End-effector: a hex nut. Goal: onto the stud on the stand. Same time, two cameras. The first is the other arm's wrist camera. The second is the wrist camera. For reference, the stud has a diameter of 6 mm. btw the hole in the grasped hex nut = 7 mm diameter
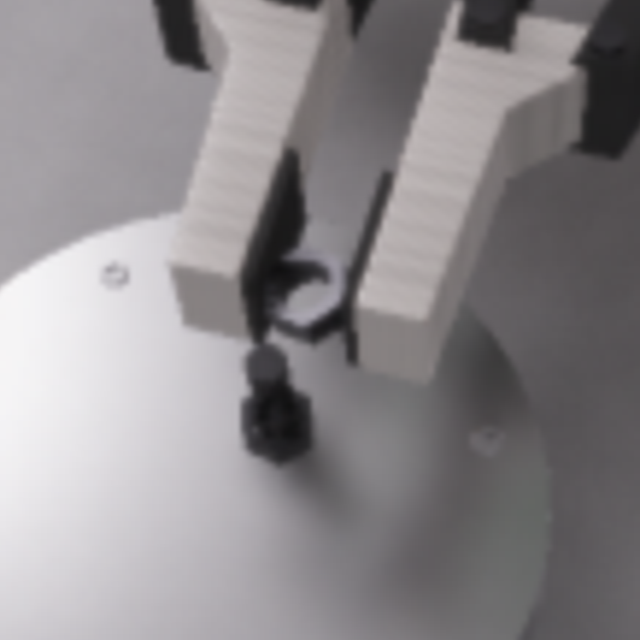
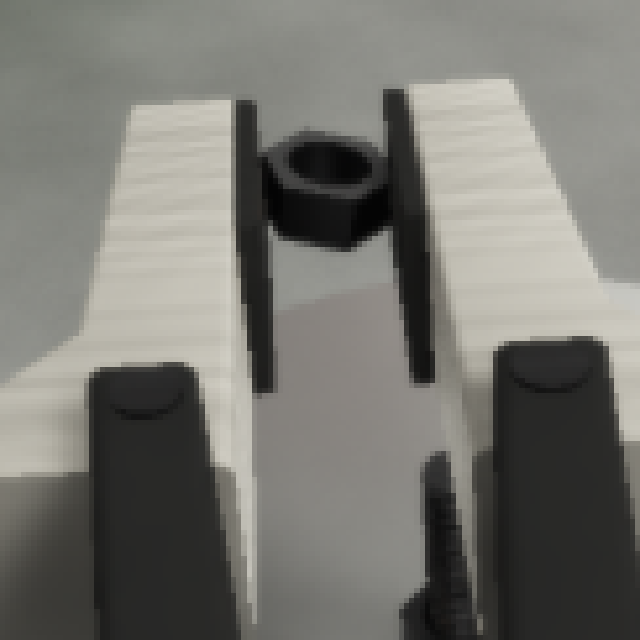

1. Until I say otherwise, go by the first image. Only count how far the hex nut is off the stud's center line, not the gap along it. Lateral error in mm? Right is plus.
7.1 mm

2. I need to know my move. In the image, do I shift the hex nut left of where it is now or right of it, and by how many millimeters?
Left of it, 7.1 mm

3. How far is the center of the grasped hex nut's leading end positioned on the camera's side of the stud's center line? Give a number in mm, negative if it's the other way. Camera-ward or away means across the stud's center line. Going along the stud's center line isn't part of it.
7.0
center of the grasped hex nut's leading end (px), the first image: (314, 307)
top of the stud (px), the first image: (265, 361)
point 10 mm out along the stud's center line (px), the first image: (258, 324)
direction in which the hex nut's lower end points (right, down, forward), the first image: [0.18, 0.49, 0.85]
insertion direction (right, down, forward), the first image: [0.01, 0.46, 0.89]
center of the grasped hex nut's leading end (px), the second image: (322, 217)
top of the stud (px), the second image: (454, 471)
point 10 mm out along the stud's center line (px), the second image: (450, 376)
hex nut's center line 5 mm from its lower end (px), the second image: (329, 164)
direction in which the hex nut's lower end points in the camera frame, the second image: [-0.06, 0.90, 0.43]
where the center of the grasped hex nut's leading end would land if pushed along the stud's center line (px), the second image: (341, 452)
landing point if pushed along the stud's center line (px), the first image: (327, 399)
